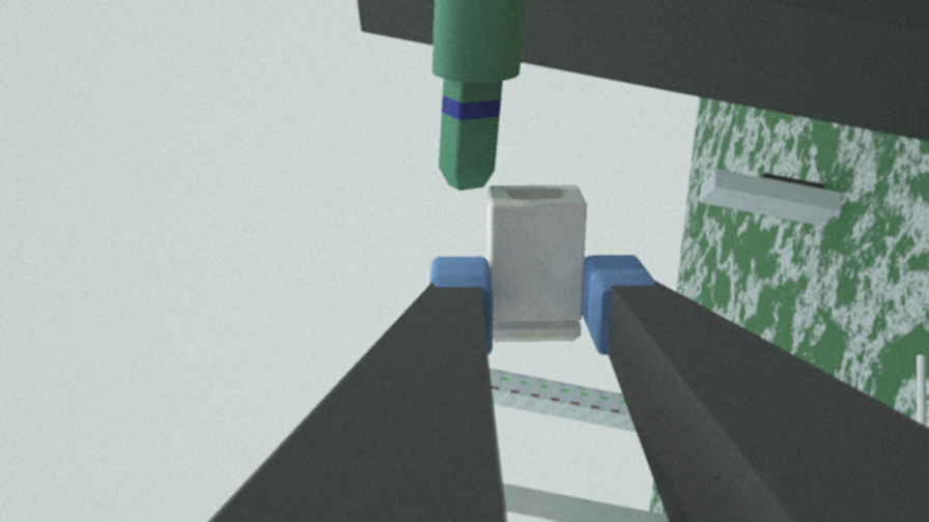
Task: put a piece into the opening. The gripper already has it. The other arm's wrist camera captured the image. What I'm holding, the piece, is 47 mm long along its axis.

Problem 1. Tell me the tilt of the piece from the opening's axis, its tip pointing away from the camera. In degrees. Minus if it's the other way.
7
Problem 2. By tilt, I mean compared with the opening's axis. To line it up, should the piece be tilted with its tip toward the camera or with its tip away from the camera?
Tilt it 7° with its tip toward the camera.
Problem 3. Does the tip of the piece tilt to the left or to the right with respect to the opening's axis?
left
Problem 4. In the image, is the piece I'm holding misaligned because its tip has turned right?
No
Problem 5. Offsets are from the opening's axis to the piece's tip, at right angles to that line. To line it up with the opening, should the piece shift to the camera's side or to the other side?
the camera's side
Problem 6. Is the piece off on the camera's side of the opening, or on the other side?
the other side
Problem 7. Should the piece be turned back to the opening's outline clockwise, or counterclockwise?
clockwise
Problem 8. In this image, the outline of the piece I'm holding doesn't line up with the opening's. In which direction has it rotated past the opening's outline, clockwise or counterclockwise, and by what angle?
Counterclockwise, 28°.
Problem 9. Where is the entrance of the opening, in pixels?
(535, 193)
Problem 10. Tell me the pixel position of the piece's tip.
(467, 185)
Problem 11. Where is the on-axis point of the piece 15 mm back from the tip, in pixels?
(474, 95)
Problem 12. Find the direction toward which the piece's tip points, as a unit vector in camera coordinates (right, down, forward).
[-0.07, 0.88, 0.47]
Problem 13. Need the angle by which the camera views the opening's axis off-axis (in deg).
74
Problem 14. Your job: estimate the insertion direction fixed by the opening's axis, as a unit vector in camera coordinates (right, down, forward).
[0.00, 0.93, 0.36]
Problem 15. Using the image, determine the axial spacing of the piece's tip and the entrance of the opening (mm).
0.4
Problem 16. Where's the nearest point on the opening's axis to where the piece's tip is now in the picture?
(535, 191)
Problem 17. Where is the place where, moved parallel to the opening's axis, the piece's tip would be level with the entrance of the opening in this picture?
(467, 187)
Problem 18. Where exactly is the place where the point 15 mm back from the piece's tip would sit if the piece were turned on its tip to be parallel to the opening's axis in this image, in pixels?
(467, 92)
